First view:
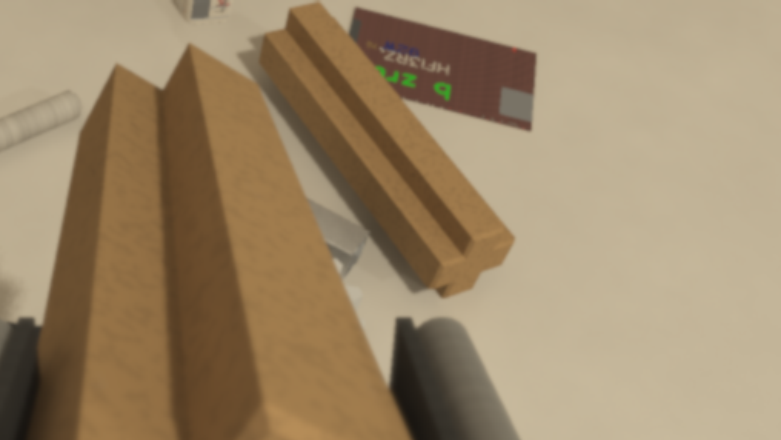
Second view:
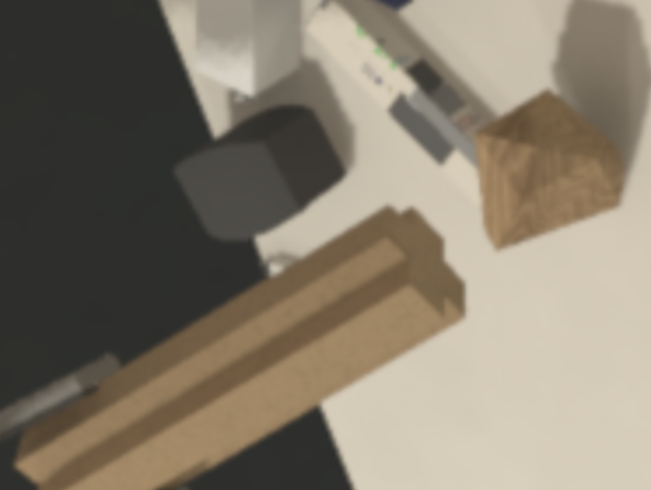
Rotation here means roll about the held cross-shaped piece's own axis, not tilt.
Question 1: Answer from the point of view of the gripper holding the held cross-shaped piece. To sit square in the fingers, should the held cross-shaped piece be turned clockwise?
No
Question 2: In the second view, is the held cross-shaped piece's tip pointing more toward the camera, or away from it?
Toward
